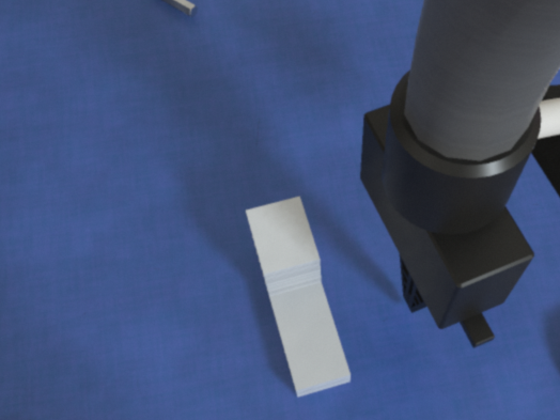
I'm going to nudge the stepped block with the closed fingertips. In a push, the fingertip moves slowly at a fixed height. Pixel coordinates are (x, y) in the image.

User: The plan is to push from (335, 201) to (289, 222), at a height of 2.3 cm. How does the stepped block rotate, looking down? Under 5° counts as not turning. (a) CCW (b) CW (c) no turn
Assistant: a
